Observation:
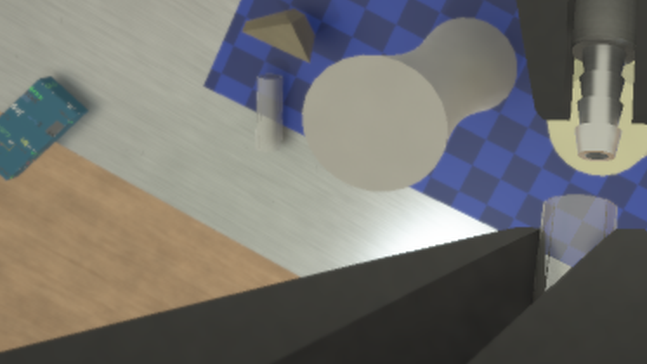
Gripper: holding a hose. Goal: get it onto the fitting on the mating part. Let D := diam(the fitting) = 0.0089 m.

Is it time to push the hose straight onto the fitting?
Not yet. Tilt the hose's back end 5° farther from the camera, pivoting on its leading end. Shift the hose 2.1 mm right and 2.9 mm farther from the camera. Then guide it straight on.

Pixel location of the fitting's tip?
(596, 156)

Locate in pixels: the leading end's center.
(580, 205)

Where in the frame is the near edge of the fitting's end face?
(597, 150)

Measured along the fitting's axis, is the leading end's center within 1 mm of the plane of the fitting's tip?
No

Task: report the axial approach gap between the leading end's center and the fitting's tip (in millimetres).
10.1 mm

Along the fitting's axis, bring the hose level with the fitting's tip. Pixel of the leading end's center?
(585, 150)

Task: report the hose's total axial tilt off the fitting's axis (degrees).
5°
